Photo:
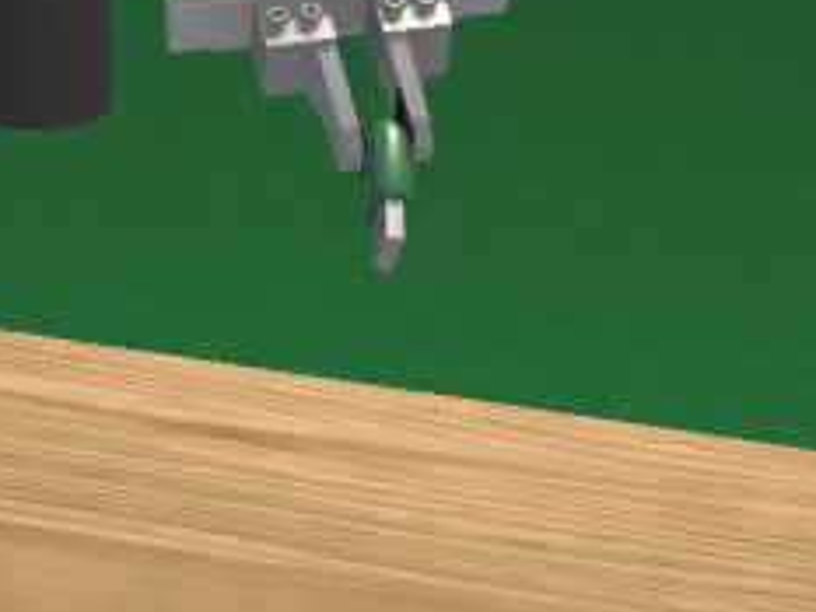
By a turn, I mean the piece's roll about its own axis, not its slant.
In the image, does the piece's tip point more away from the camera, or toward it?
Toward
